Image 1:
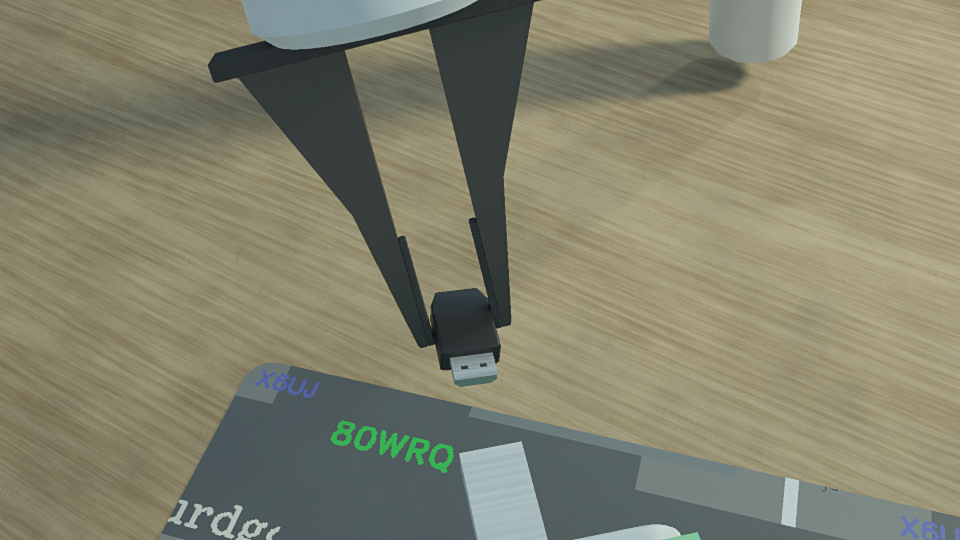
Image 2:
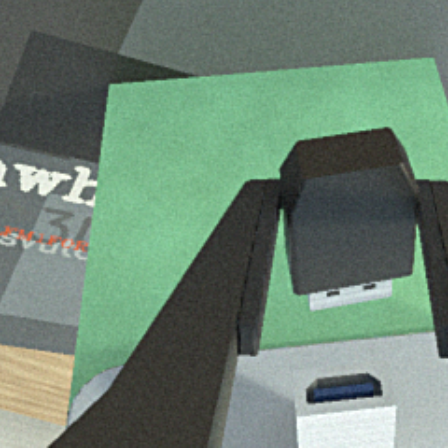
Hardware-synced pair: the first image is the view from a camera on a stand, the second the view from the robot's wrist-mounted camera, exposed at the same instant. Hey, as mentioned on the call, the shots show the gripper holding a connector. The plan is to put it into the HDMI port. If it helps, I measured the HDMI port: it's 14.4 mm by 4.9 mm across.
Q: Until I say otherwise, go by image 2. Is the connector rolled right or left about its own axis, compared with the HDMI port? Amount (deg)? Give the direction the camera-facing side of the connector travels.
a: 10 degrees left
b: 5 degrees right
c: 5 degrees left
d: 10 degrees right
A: b

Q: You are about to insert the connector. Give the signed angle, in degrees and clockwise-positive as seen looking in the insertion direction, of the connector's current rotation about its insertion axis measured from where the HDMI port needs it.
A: -5°

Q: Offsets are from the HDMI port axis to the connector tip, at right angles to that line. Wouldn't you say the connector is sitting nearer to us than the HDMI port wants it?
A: No

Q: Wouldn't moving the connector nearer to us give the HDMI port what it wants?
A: Yes

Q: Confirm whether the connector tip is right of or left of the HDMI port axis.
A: right
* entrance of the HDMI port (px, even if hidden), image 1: (490, 455)
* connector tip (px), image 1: (476, 381)
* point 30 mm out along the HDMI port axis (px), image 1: (471, 374)
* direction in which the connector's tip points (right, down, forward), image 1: [0.20, 0.73, -0.65]
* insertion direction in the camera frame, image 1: [0.20, 0.73, -0.65]
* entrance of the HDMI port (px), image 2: (343, 387)
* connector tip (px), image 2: (348, 293)
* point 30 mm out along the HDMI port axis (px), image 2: (342, 296)
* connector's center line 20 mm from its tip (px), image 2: (348, 219)
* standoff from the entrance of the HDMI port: 28.3 mm
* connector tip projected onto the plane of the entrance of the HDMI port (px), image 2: (348, 378)
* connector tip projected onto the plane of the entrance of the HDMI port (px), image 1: (494, 457)
